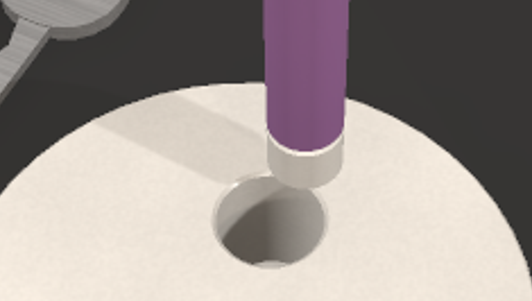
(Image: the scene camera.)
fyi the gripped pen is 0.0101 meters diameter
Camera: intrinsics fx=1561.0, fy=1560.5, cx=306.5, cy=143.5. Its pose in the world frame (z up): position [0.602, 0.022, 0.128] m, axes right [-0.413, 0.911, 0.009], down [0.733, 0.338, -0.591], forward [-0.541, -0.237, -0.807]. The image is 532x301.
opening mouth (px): [270, 218]
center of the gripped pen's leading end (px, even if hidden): [305, 163]
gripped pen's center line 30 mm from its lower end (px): [306, 11]
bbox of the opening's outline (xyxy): [215, 173, 324, 264]
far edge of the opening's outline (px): [270, 173]
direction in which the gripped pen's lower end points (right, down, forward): [-0.01, 0.61, 0.79]
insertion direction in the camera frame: [-0.01, 0.59, 0.81]
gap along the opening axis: 6.0 mm
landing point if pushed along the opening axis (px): [304, 188]
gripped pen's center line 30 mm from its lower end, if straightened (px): [307, 16]
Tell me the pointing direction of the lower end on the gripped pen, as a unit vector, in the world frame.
[0.02, 0.01, -1.00]
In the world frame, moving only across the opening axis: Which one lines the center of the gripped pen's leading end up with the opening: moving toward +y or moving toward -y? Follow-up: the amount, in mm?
-y, 2.2 mm
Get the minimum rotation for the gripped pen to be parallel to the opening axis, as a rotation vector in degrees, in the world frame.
[-1, 1, 0]
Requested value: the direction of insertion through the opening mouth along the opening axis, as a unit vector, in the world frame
[0.00, 0.00, -1.00]
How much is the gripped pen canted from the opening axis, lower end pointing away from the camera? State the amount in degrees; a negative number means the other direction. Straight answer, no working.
-1
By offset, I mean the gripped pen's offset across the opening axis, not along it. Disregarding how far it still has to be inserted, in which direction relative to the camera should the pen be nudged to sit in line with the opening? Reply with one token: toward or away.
toward
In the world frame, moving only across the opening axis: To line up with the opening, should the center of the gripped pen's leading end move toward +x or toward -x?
+x
